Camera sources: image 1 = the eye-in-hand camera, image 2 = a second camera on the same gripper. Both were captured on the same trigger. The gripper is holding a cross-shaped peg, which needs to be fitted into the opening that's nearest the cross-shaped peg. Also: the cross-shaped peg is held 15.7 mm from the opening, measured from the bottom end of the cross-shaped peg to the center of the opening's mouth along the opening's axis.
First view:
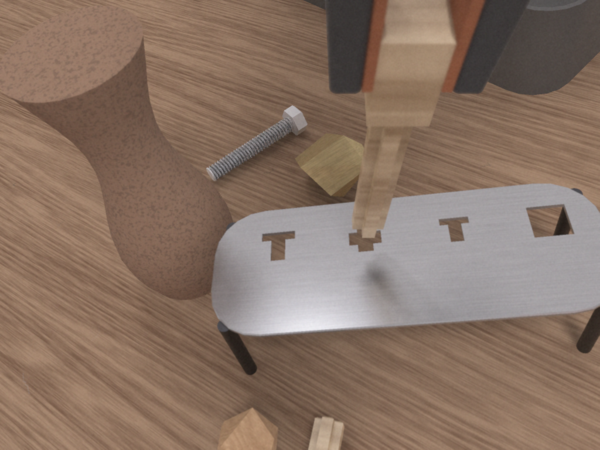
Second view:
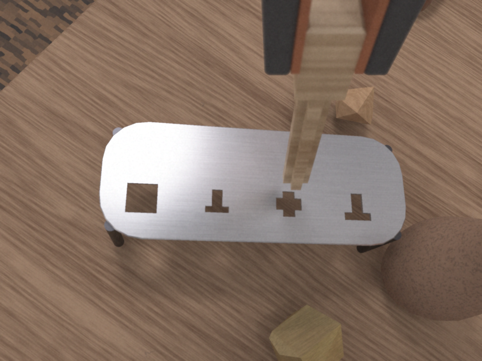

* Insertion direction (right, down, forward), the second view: [-0.16, 0.30, 0.94]

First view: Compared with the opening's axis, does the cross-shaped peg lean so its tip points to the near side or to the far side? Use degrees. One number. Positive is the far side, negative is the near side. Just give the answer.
10

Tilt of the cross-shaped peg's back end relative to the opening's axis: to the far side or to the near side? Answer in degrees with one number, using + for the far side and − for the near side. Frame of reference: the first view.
-10

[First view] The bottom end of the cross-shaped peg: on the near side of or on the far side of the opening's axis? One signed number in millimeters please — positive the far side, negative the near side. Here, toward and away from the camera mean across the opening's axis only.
-5.9

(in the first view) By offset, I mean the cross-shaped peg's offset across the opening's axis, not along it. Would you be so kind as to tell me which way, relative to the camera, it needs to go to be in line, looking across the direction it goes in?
Away from the camera
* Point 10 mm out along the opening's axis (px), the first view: (362, 220)
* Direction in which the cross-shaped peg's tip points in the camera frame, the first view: [0.00, 0.46, 0.89]
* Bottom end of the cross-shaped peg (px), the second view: (295, 179)
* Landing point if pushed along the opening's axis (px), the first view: (370, 251)
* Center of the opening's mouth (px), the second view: (288, 204)
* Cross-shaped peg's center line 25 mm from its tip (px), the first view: (376, 184)
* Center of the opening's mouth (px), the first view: (365, 237)
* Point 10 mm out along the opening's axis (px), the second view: (295, 197)
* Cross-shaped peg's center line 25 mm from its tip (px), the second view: (302, 147)

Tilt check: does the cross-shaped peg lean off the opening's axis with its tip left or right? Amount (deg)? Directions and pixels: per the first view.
9° left

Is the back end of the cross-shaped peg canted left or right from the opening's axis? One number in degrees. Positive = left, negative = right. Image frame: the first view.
-9
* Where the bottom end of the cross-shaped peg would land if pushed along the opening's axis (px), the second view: (285, 190)
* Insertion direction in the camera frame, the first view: [0.16, 0.59, 0.79]
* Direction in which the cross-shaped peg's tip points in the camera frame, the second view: [0.00, 0.46, 0.89]
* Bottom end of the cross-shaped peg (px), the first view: (367, 224)

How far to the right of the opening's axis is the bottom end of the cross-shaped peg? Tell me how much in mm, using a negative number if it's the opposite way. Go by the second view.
-1.5

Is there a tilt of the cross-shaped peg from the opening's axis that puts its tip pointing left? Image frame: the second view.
No
